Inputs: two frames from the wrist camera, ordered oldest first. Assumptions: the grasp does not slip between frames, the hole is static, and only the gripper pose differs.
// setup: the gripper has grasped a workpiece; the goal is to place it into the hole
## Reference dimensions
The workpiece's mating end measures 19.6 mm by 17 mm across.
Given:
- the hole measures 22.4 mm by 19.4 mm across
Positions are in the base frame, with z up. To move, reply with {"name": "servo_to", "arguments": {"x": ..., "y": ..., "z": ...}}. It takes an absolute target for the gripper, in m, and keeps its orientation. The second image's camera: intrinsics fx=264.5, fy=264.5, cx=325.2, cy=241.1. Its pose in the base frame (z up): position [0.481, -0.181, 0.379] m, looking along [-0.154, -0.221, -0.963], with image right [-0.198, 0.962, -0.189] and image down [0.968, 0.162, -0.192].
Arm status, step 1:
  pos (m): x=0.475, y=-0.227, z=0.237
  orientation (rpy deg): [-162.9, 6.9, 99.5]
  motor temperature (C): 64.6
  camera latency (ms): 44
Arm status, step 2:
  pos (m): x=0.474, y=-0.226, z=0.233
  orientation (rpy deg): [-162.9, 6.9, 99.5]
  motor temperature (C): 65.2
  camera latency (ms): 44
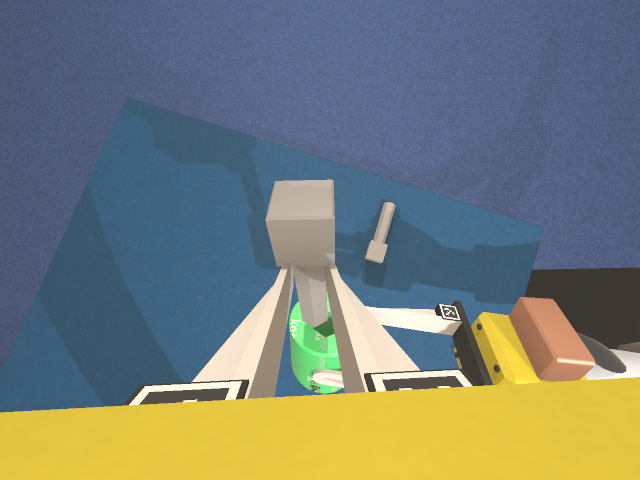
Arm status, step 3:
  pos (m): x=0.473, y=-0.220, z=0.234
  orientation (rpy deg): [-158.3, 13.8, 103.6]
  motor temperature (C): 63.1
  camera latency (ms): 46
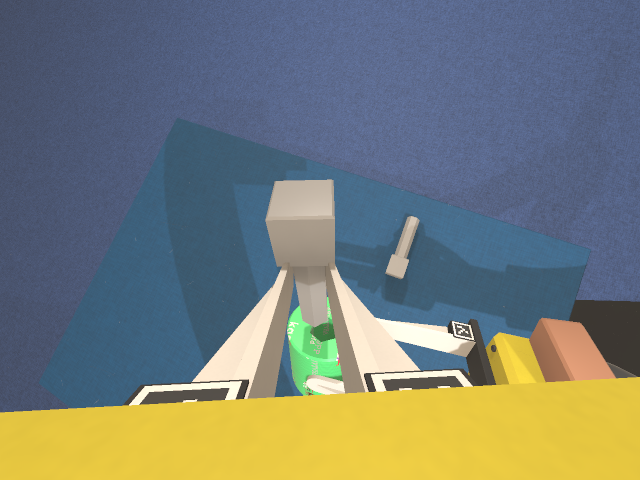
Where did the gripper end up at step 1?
x=0.475, y=-0.227, z=0.237

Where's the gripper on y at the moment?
-0.220 m

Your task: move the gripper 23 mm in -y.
{"name": "servo_to", "arguments": {"x": 0.473, "y": -0.243, "z": 0.234}}

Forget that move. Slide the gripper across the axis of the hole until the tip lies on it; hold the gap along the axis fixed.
{"name": "servo_to", "arguments": {"x": 0.473, "y": -0.213, "z": 0.234}}
